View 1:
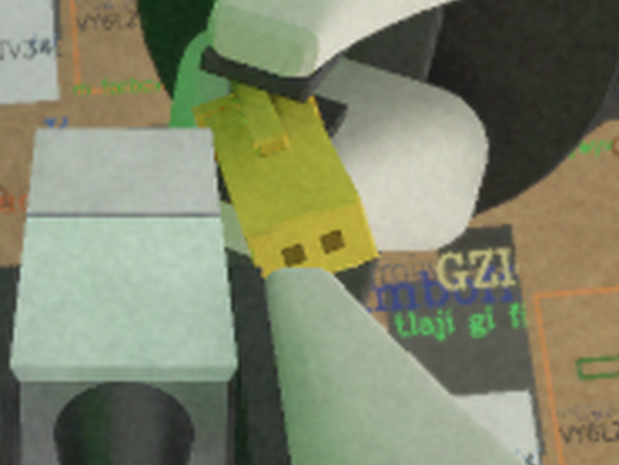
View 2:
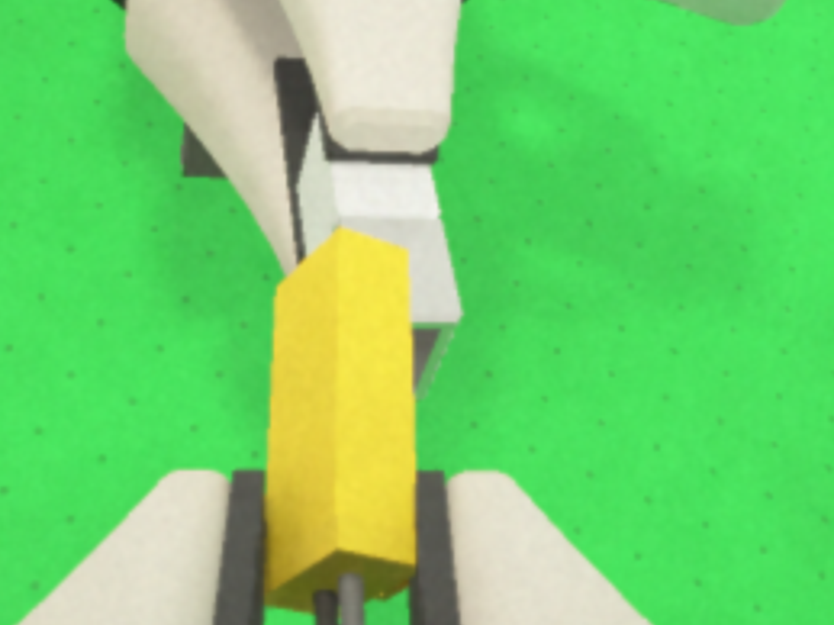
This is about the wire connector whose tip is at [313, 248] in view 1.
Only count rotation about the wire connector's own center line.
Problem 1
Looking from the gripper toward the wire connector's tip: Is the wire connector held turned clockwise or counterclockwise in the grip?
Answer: Clockwise

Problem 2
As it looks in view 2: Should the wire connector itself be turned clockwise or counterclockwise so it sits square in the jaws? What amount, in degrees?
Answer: Counterclockwise, 29.5°
